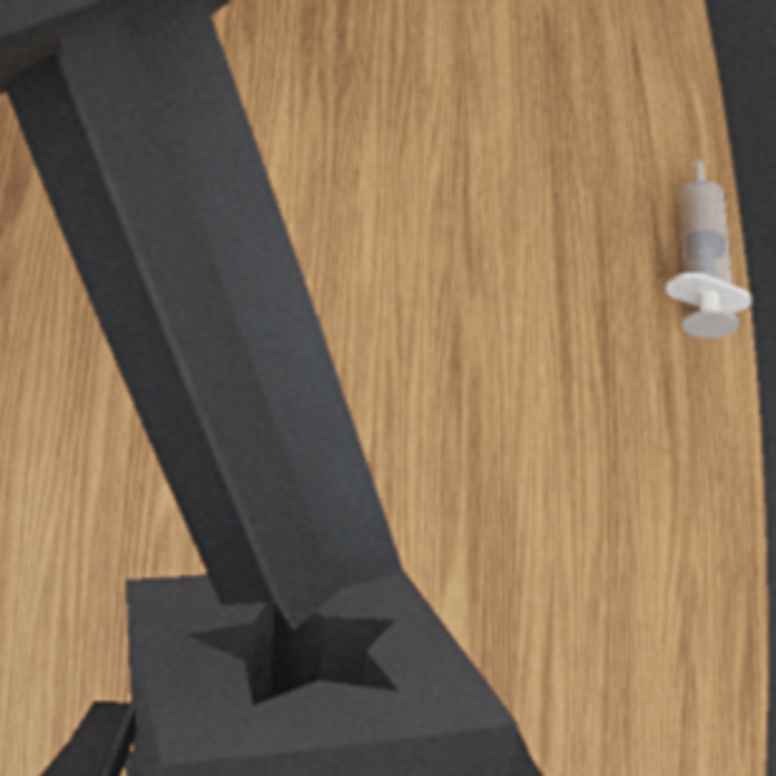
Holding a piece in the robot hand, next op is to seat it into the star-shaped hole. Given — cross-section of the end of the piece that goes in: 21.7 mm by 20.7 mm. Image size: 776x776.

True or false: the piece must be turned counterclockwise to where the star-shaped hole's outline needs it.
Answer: False
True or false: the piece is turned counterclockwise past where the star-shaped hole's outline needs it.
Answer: True
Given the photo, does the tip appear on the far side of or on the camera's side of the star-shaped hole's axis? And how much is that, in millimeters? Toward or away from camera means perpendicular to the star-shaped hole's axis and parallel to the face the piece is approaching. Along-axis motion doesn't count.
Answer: Camera's side, 2 mm
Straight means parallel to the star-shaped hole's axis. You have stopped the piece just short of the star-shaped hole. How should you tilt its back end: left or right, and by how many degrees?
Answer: Right, 23°
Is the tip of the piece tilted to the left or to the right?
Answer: The tip is tilted to the right.
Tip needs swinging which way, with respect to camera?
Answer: Toward the camera.
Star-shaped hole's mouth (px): (301, 645)
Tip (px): (315, 571)
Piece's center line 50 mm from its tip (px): (150, 138)
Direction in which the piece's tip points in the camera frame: [0.30, 0.82, 0.49]
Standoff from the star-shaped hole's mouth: 11 mm
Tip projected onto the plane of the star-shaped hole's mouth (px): (309, 655)
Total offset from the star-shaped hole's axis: 2 mm
